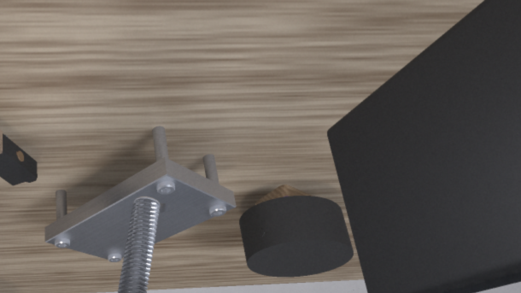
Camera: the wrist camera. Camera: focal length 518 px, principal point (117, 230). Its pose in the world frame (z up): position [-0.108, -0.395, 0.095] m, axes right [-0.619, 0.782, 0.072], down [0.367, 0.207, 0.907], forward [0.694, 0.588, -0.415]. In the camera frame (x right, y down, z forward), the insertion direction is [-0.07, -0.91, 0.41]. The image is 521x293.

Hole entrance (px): (159, 208)
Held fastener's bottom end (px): (147, 202)
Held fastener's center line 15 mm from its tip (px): (139, 250)
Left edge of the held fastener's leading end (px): (133, 201)
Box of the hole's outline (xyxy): [149, 203, 170, 212]
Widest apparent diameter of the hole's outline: 21 px
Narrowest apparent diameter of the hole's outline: 9 px
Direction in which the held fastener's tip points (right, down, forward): [0.17, -0.89, 0.42]
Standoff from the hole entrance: 25 mm
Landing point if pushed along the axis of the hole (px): (139, 131)

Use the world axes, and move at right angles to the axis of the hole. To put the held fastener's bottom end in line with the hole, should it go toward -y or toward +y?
+y

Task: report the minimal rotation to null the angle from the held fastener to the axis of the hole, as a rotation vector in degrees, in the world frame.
[-11, -8, 0]

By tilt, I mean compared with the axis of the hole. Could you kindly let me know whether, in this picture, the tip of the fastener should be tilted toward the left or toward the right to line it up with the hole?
The tip should be tilted toward the left.

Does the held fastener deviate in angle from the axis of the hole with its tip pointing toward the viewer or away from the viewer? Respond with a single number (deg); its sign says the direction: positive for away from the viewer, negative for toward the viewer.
2.0

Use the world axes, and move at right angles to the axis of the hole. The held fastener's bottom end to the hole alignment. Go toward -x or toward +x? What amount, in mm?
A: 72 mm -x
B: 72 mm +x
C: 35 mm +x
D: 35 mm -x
C

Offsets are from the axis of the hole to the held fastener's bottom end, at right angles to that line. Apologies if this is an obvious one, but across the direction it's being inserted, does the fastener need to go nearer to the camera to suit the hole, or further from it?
further

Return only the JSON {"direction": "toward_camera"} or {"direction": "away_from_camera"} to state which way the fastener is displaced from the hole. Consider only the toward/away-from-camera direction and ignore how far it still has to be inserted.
{"direction": "toward_camera"}
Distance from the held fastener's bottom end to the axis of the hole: 54 mm
